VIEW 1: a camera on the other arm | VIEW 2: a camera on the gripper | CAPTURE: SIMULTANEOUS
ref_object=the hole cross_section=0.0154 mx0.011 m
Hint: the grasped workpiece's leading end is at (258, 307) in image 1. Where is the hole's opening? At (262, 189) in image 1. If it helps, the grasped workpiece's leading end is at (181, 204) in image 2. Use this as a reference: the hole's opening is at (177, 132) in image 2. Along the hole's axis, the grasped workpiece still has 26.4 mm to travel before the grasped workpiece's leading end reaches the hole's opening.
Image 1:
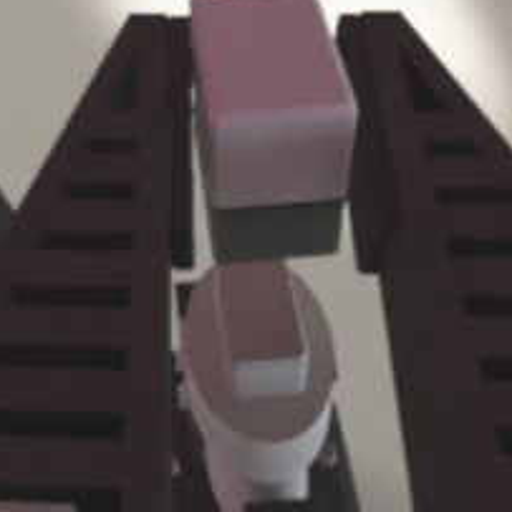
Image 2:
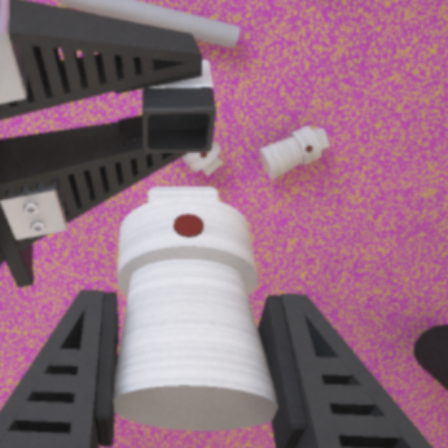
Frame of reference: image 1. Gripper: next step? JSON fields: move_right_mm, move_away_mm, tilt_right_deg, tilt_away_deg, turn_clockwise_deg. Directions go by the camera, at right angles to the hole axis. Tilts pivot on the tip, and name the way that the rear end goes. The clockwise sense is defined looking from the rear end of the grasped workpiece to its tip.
{"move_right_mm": 0.0, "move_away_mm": 0.0, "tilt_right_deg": 0, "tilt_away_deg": 0, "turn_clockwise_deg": 0}

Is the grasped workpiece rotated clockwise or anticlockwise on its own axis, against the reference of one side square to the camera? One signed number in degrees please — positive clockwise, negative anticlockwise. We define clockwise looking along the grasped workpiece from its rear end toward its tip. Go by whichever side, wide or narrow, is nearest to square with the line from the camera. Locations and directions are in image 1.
+12

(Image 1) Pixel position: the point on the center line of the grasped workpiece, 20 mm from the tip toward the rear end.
(256, 377)

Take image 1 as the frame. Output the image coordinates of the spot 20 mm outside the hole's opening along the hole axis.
(259, 281)

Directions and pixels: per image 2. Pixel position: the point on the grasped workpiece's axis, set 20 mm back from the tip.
(185, 275)

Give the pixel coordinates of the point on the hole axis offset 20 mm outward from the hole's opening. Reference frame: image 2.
(180, 184)

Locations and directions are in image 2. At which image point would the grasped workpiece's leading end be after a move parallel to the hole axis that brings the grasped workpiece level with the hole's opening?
(177, 132)

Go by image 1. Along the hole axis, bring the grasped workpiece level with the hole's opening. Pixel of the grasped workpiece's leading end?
(262, 189)
